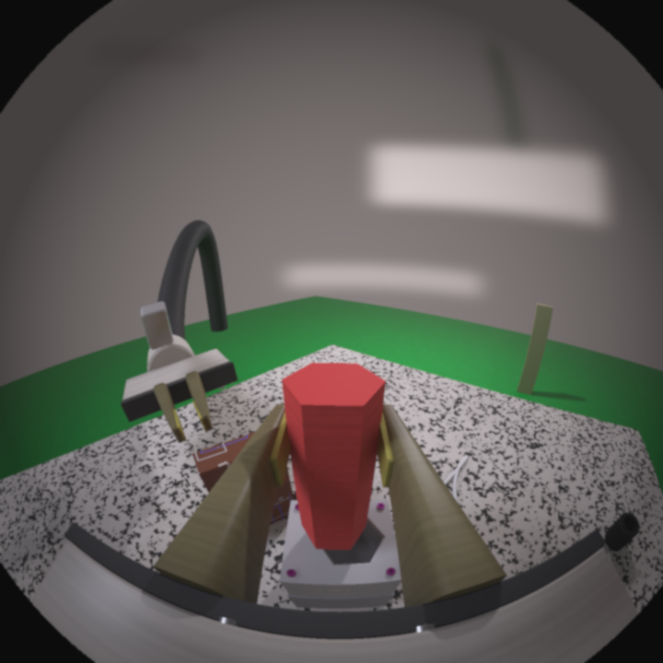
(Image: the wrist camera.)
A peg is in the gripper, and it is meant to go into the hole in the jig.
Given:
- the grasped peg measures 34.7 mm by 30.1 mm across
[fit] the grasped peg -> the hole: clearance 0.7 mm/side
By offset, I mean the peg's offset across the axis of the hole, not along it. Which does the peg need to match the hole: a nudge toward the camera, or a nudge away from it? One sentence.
It needs a nudge toward the camera.

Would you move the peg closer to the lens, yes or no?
Yes

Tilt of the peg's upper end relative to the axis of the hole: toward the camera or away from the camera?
away

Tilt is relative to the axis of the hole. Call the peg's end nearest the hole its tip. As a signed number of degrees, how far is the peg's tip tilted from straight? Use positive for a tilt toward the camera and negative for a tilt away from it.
+2°

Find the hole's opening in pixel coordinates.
[351, 539]

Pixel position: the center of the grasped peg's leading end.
[333, 526]

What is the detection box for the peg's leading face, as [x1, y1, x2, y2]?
[303, 505, 364, 549]

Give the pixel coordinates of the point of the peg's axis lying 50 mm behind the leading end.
[333, 468]

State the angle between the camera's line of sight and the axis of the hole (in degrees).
25 degrees

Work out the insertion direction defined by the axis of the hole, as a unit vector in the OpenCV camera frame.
[0.00, 0.95, 0.33]

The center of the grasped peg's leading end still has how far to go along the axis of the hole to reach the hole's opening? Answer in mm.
8.0 mm

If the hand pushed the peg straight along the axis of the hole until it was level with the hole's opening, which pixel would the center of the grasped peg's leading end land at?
[333, 532]

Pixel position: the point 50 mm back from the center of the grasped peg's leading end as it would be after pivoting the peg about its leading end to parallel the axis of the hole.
[331, 470]

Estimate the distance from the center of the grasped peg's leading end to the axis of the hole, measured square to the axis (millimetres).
10.6 mm
